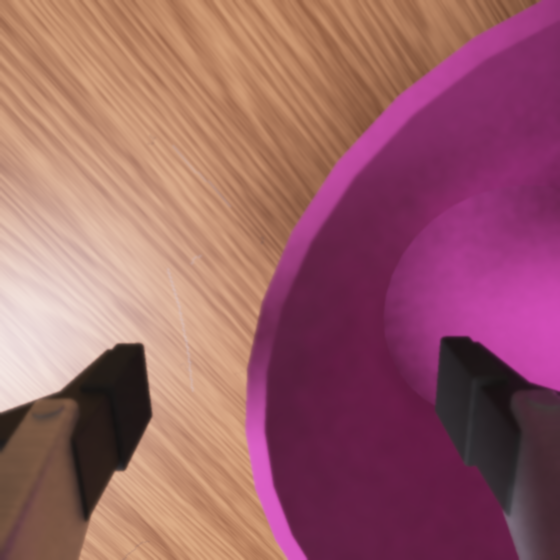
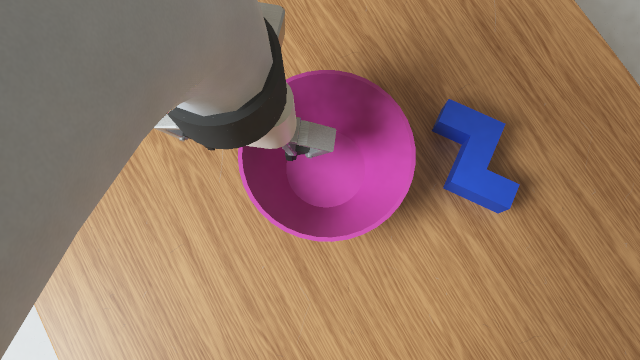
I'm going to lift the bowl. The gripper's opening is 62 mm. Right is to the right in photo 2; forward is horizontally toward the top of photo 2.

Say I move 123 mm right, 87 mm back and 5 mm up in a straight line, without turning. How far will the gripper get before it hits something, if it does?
About 25 mm
